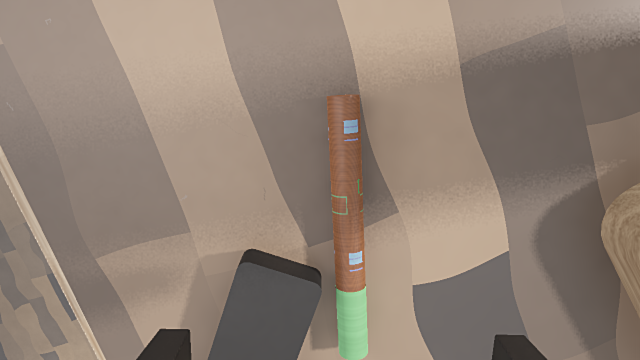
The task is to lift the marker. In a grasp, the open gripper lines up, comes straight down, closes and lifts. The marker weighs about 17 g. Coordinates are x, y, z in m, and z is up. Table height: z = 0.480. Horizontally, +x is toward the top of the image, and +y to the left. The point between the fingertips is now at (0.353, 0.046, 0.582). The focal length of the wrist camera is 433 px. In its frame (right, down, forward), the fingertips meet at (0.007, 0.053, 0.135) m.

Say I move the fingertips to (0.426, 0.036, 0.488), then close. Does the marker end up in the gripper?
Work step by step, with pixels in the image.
Open fingertips: (256, 96) and (450, 101)
Their height above the table: 0.008 m
Way in: clear.
The fingers overlap it by 0.008 m from their tips.
Width at the pads: 0.015 m
Once gripped, the pads press on it about 5° from head-on.
Weight: about 17 g
Center of mass: (348, 232), 0.068 m horizontally from the middle of where it's gripped
The pads can hold that.
Answer: Yes
